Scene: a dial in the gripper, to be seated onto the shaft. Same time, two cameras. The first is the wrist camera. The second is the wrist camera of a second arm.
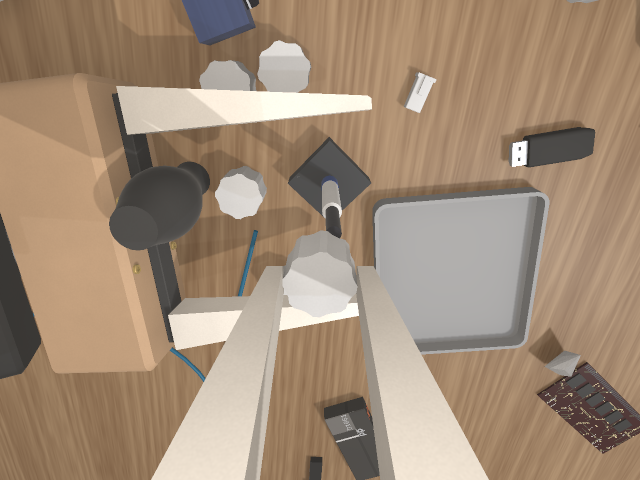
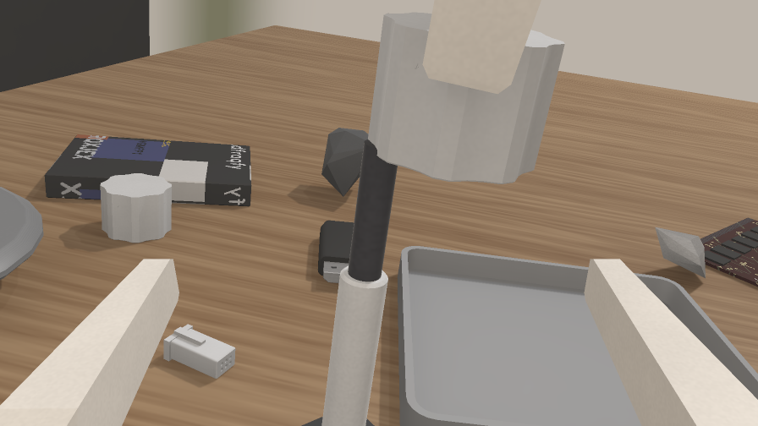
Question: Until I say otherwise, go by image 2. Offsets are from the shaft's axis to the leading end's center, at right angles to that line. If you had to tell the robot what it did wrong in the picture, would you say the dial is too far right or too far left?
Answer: I'd say it's too far right.
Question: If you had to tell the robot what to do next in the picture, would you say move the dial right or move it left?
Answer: I'd say move it left.
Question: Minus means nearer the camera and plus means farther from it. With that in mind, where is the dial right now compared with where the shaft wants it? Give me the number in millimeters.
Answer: -5.3 mm
